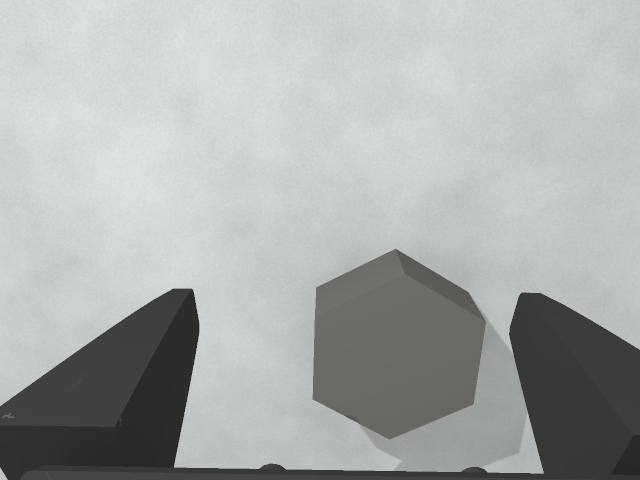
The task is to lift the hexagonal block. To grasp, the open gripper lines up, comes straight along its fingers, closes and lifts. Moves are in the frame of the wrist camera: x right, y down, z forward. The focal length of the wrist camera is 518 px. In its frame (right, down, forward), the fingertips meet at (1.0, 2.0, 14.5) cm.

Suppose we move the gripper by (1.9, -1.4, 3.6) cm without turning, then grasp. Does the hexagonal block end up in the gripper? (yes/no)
no

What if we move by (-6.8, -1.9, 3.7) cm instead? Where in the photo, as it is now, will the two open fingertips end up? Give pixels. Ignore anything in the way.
(29, 239) and (282, 242)

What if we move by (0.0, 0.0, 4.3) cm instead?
(224, 291) and (469, 294)
